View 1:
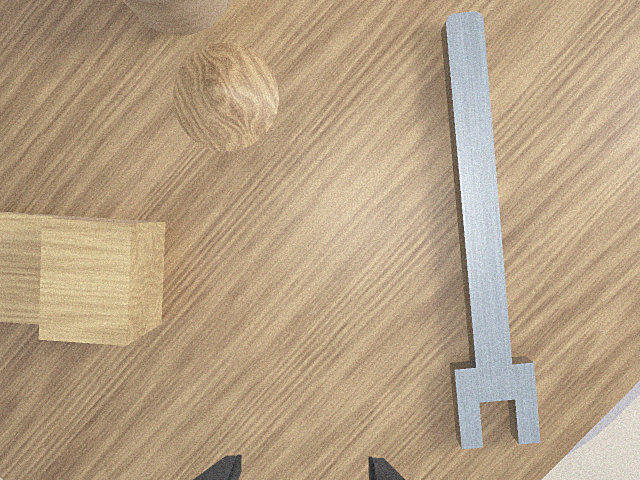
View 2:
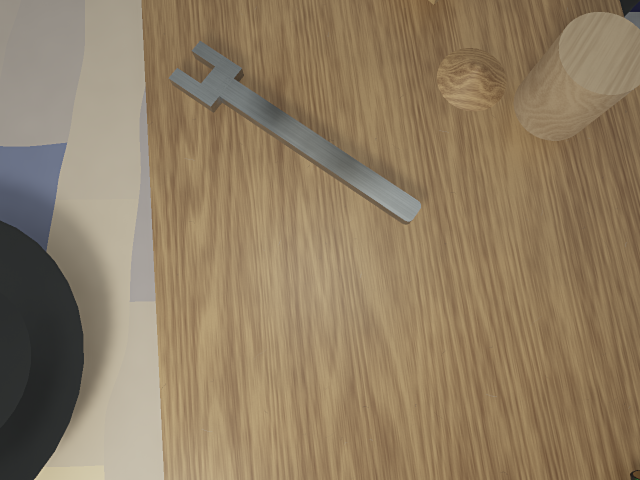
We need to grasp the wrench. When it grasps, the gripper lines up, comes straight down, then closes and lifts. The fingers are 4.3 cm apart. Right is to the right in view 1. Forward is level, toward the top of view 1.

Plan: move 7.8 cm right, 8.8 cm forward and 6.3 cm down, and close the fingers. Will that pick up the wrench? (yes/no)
yes
